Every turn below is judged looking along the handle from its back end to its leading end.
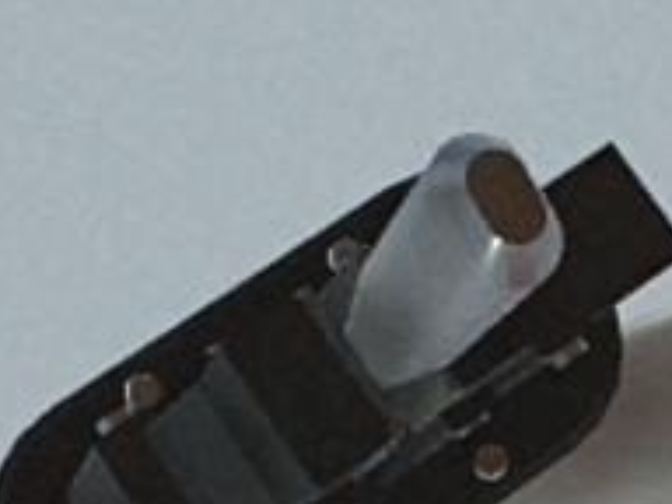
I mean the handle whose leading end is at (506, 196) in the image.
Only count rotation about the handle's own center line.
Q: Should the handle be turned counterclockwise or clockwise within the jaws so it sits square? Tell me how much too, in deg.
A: clockwise, 6°

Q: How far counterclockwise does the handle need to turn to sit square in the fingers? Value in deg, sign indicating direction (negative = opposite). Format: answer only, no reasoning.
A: -6
